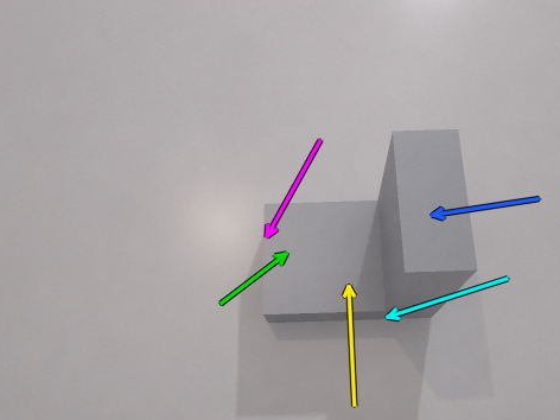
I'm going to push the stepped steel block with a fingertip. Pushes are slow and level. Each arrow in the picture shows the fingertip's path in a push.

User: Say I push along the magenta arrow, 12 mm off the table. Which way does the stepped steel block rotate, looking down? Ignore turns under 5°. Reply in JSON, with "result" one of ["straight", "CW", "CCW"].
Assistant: {"result": "CCW"}

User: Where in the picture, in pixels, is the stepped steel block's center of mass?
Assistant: [378, 246]
